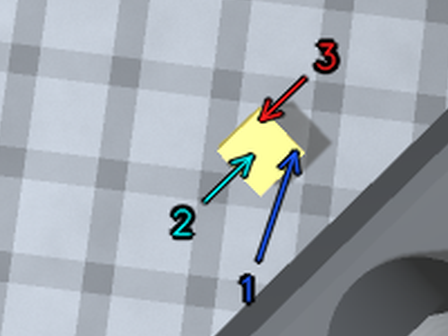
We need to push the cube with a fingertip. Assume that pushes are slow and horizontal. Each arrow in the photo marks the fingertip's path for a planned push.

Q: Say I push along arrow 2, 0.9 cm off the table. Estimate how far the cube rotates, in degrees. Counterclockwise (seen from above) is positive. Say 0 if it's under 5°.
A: 0
